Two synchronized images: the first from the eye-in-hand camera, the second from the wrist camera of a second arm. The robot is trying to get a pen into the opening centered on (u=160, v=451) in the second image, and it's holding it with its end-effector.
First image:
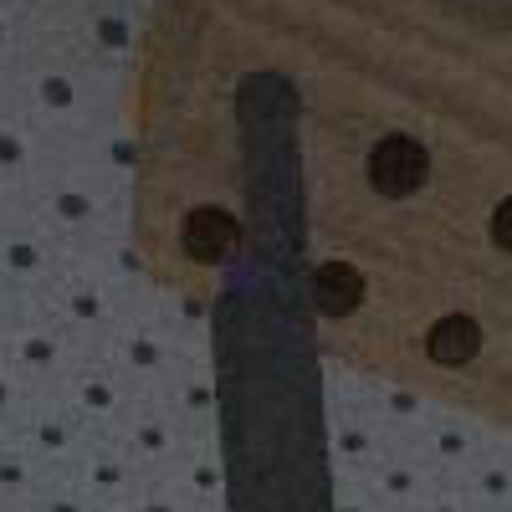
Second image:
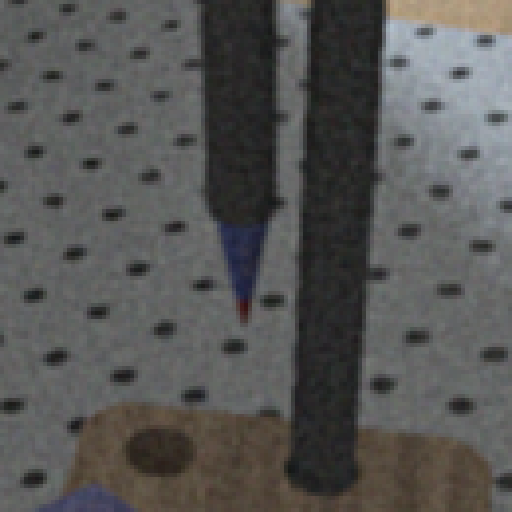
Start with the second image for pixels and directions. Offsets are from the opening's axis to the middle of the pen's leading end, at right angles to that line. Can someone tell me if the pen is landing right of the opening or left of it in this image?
It's landing right of it.
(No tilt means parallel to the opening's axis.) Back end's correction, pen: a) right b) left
a
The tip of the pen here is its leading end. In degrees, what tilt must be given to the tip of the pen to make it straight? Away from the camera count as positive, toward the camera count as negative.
-3°
